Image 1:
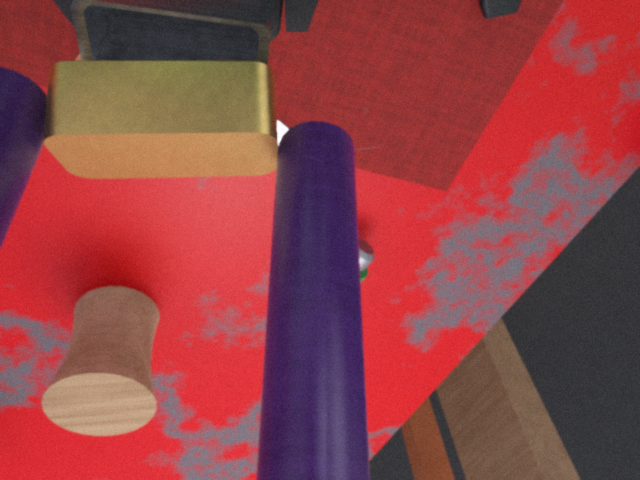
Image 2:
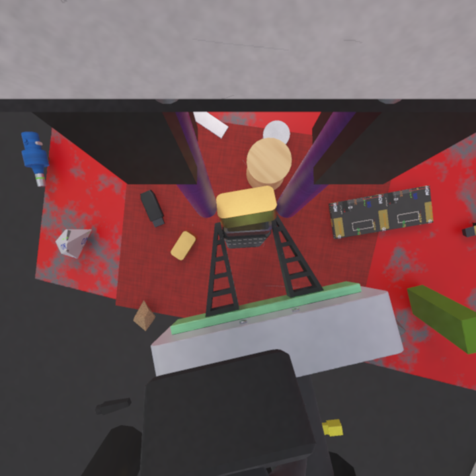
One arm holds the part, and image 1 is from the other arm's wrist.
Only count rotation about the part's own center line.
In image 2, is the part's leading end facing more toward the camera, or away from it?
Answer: away

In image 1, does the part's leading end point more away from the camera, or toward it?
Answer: away

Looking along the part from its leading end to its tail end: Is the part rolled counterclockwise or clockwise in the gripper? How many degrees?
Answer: clockwise, 6°

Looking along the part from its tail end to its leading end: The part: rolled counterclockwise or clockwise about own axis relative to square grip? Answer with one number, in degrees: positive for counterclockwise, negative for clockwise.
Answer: 6

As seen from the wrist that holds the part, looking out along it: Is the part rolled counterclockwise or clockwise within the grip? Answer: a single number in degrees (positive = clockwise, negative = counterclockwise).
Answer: -6
